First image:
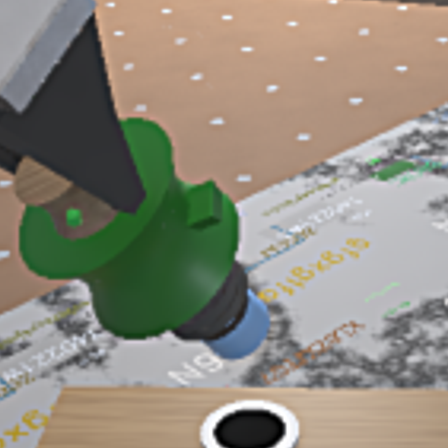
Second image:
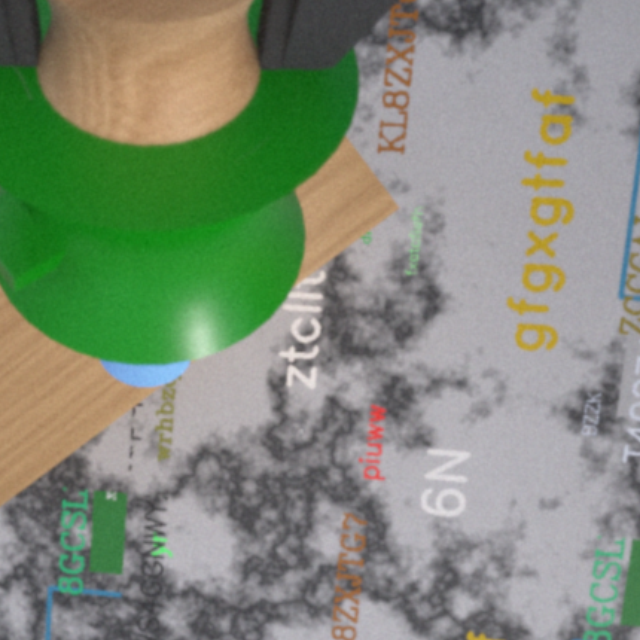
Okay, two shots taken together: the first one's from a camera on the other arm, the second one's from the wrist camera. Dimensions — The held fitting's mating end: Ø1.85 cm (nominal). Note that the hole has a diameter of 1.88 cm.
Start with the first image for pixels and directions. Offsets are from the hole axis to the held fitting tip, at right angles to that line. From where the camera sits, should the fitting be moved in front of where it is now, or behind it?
in front
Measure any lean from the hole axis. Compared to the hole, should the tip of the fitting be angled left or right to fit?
Left.
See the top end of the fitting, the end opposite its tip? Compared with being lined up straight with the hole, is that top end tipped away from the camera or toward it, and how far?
Toward the camera, 21 degrees.
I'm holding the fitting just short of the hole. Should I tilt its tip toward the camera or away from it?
Toward the camera.
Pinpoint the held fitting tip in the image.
(241,330)
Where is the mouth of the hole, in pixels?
(249,430)
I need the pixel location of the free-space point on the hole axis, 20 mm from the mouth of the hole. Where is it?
(243,368)
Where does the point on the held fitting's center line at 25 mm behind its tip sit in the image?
(189,283)
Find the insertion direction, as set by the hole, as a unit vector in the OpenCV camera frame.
[0.11, 0.90, 0.41]
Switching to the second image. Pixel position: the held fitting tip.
(145,344)
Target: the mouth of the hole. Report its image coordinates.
(121,295)
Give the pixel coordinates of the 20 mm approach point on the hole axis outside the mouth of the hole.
(107,300)
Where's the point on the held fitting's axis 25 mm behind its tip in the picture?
(146,269)
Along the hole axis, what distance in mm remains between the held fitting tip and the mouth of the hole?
24 mm
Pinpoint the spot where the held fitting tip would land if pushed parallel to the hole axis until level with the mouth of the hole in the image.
(156,331)
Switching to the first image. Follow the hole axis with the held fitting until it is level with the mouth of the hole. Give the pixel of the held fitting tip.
(249,405)
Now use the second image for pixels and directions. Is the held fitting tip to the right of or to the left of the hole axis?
right
